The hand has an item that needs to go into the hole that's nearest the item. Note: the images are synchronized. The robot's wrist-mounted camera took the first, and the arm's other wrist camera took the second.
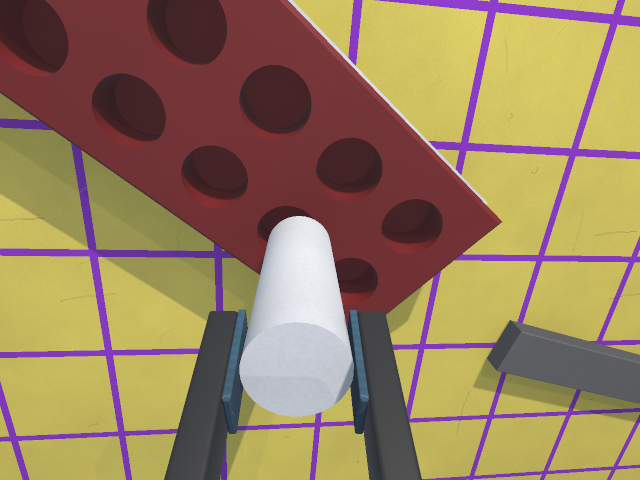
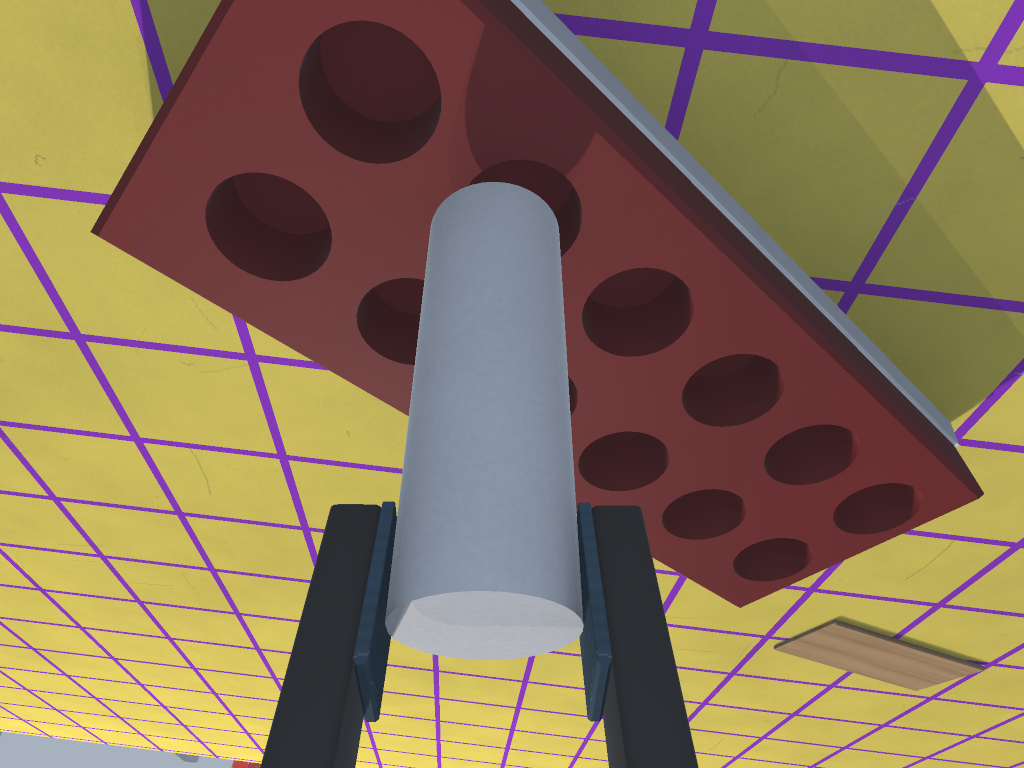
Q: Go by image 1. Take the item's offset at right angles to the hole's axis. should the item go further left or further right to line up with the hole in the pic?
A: further left

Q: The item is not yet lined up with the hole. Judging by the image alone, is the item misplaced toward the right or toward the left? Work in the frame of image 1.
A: Toward the right

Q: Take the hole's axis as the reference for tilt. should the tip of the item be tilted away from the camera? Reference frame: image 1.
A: no

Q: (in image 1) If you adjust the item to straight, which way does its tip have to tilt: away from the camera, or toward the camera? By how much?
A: Toward the camera, 9 degrees

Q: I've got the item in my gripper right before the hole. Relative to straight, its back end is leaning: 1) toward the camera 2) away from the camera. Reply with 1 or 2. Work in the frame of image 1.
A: 1
